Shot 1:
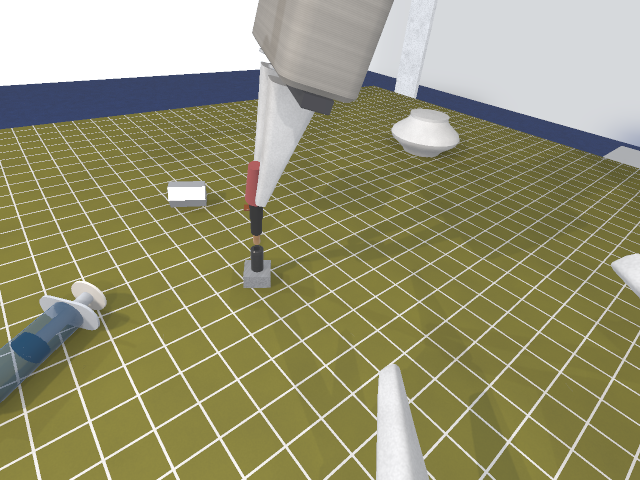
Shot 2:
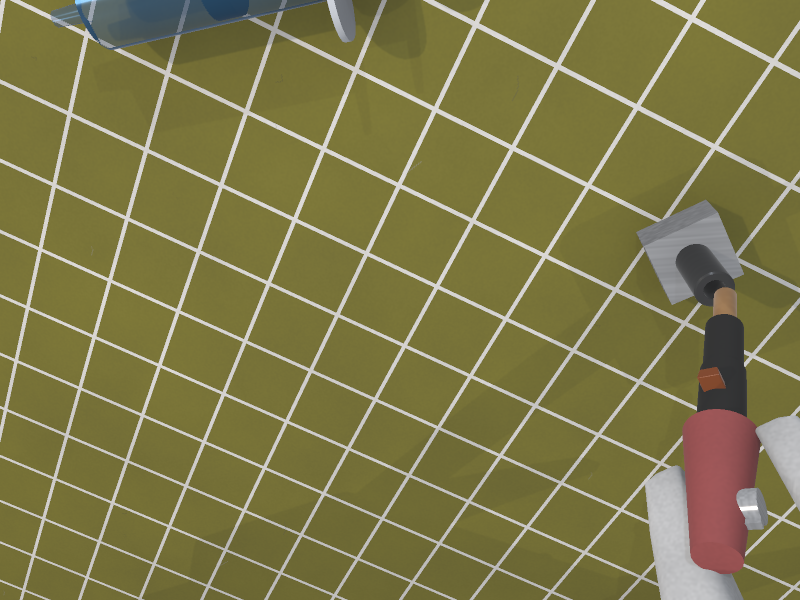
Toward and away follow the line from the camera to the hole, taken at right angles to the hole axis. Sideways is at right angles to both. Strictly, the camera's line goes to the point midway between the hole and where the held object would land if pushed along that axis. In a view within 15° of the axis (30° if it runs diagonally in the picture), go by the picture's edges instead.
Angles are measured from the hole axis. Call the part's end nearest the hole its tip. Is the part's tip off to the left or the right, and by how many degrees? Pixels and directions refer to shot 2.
The right, 18.6°

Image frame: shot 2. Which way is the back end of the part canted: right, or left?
It's canted left.

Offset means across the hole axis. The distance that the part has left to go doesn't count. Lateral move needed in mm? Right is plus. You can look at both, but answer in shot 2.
-1.1 mm

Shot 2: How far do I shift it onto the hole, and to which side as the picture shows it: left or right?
1.1 mm to the left

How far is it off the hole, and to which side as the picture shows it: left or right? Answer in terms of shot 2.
1.1 mm to the right
